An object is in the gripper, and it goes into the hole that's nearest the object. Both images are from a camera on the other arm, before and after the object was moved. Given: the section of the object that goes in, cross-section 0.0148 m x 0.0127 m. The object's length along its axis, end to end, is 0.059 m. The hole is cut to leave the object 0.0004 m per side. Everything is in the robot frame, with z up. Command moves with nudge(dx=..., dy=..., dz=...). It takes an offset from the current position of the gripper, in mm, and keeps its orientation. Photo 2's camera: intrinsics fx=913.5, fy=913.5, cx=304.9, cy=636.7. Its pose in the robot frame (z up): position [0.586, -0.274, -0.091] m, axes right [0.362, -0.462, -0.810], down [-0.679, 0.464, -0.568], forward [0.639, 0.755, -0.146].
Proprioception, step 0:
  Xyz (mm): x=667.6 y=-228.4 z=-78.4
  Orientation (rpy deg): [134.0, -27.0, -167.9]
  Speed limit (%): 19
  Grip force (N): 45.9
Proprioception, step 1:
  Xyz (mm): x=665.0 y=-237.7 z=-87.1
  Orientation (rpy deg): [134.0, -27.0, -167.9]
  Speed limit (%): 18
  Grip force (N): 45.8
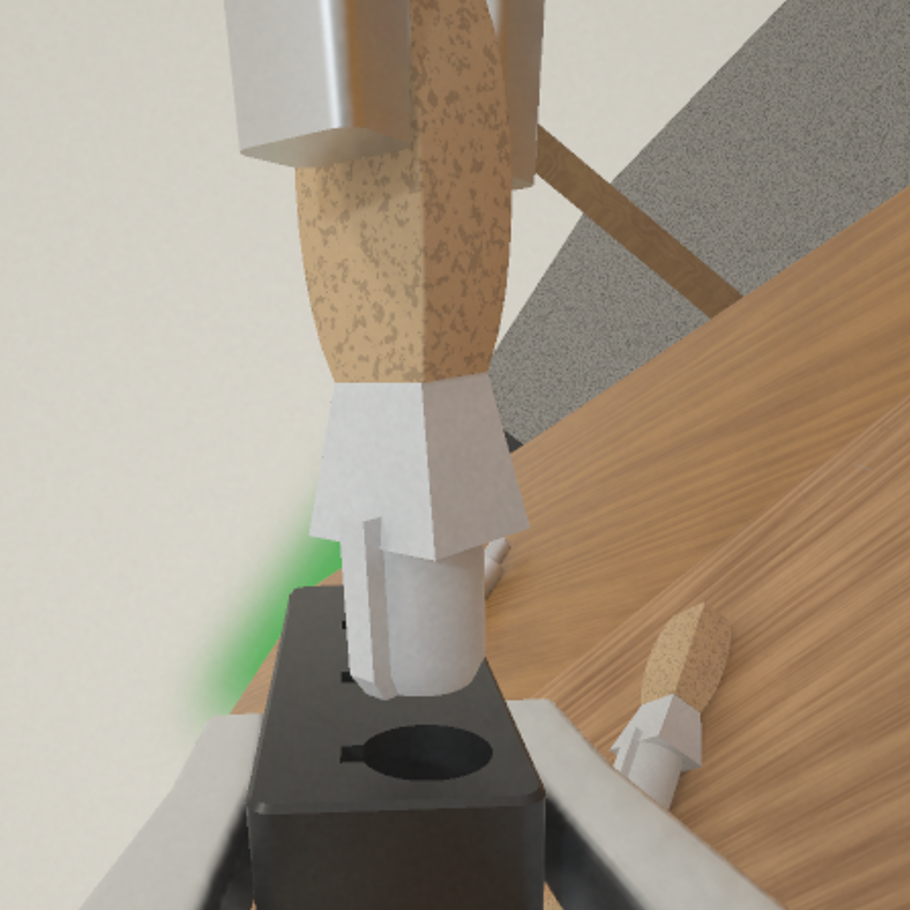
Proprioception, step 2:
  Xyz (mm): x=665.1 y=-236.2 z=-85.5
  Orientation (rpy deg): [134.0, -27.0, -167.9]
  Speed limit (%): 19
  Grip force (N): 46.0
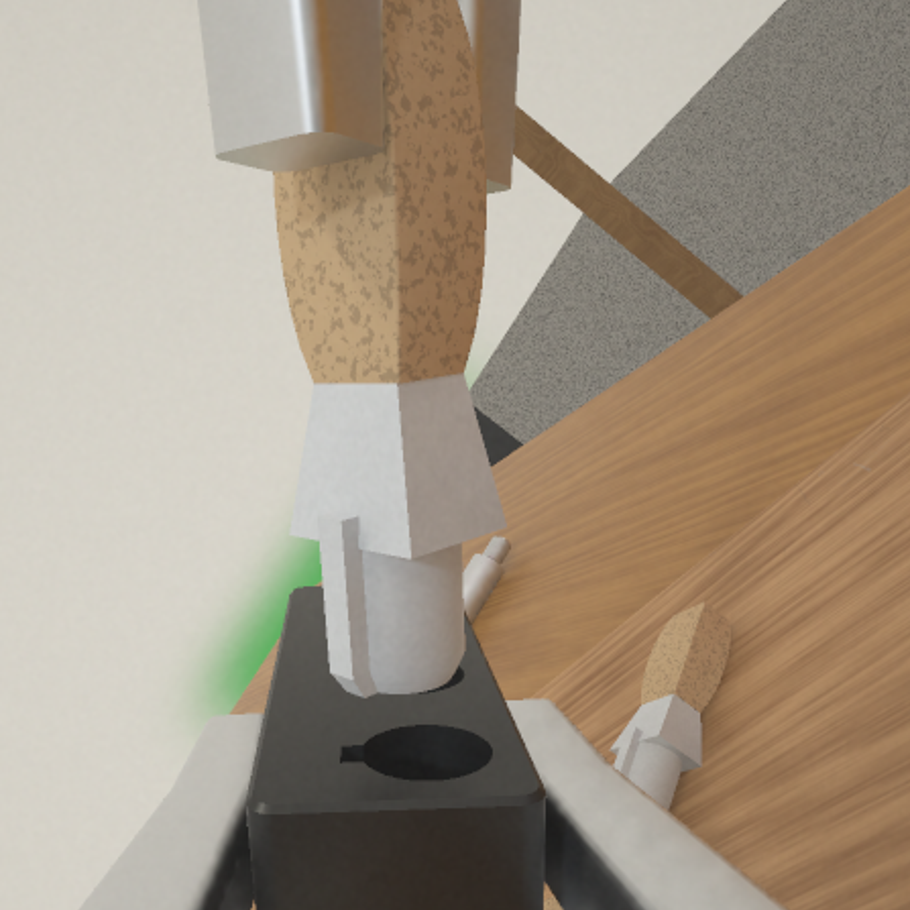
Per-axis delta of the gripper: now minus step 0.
x=-2.5 y=-7.8 z=-7.1
